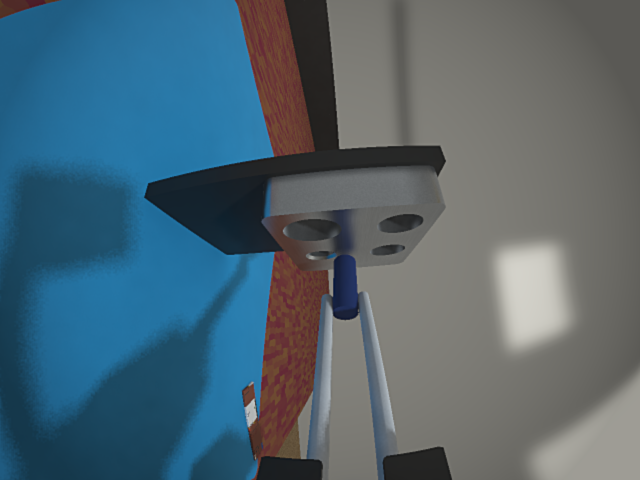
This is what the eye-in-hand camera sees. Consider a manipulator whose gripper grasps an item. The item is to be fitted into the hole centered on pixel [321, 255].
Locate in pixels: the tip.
[344, 262]
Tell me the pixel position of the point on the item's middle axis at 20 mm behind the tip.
[345, 288]
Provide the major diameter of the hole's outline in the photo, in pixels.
26
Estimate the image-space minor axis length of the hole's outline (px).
7
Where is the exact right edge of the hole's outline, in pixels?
[334, 254]
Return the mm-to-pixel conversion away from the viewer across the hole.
0.5
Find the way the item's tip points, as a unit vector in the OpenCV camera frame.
[0.06, -0.65, 0.76]
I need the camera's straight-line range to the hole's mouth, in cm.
14.6 cm
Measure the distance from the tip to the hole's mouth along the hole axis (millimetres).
4
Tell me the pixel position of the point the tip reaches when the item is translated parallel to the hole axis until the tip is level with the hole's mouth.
[344, 256]
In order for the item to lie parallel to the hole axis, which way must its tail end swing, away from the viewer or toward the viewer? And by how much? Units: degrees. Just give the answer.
30° away
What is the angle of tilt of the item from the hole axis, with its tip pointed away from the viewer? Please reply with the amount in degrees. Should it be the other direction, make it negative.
30
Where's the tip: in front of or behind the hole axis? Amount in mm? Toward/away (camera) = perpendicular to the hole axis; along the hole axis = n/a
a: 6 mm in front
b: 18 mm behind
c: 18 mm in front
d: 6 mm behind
d
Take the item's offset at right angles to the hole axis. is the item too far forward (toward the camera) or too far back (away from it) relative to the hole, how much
too far back, 6 mm
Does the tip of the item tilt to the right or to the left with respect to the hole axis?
right
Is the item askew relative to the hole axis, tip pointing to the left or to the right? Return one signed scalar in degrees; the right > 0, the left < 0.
4
